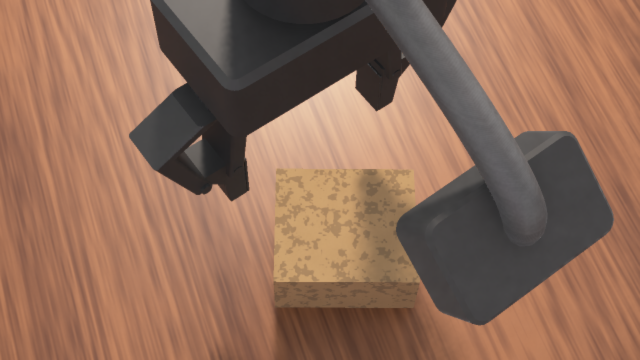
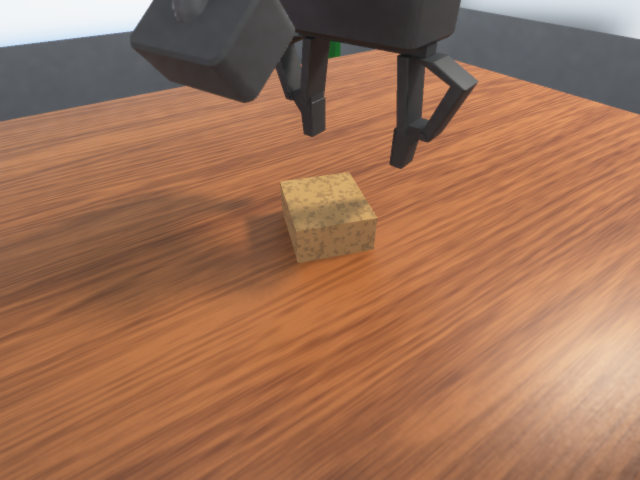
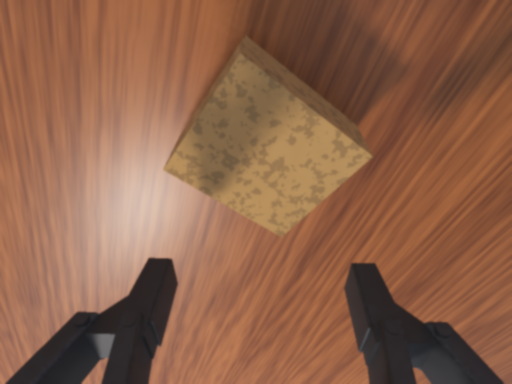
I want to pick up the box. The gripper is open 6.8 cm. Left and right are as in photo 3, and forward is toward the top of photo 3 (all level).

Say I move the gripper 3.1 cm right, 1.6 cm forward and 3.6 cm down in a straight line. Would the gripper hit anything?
Yes.
